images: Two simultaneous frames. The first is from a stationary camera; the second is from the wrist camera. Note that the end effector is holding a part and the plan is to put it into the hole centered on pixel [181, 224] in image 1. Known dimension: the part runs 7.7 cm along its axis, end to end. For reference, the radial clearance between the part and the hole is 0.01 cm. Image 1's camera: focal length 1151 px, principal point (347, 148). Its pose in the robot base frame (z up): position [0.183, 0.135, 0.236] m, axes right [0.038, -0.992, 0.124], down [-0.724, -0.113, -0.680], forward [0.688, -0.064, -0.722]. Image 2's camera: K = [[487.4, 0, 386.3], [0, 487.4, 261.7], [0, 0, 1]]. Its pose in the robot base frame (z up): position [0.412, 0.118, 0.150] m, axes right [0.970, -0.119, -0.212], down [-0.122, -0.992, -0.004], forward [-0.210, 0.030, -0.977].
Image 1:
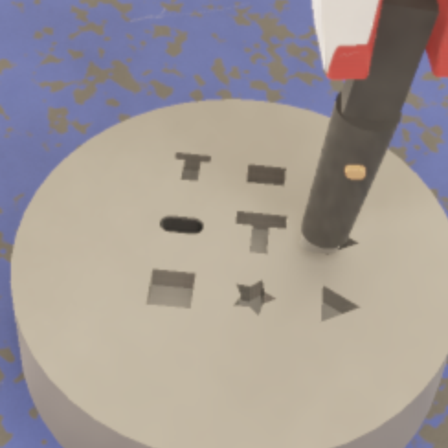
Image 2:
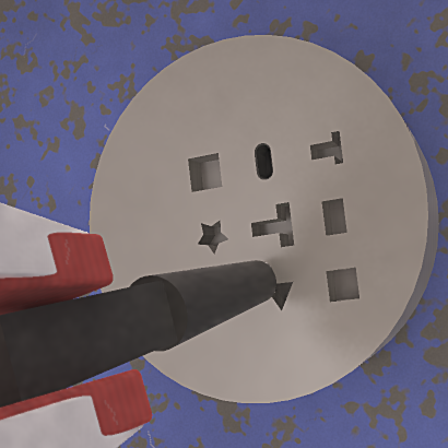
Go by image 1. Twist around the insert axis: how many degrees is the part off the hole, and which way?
4.0°, counterclockwise
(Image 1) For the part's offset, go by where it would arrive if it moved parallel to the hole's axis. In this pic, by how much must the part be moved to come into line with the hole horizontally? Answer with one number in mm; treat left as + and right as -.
+32 mm
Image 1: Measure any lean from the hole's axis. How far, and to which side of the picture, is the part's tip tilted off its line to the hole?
6.3° to the left
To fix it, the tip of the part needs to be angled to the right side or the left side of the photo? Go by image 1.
It needs to be angled to the right side.
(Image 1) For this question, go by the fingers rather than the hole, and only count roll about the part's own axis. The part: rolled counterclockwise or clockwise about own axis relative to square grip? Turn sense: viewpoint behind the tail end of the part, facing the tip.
Clockwise
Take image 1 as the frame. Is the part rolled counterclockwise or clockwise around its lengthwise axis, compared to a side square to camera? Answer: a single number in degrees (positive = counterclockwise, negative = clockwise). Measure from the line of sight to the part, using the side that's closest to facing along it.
+16.7
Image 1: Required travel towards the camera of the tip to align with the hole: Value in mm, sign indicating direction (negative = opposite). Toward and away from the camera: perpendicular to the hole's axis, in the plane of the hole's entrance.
-3
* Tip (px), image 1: (319, 246)
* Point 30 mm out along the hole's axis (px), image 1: (184, 136)
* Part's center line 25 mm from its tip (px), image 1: (343, 177)
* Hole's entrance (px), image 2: (263, 161)
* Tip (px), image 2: (267, 278)
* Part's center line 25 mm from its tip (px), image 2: (219, 293)
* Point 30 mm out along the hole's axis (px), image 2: (200, 133)
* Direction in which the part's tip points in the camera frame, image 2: [0.20, -0.10, 0.97]
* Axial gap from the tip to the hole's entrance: 1 mm
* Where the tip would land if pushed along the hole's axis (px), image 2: (268, 278)
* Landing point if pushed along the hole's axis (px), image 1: (318, 247)
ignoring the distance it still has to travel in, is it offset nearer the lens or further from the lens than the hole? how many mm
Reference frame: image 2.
nearer the lens, 8 mm
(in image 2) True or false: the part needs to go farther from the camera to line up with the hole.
True
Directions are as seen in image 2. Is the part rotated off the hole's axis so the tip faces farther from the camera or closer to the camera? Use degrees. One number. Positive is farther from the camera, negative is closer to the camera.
+1.9
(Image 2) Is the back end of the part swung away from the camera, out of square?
No
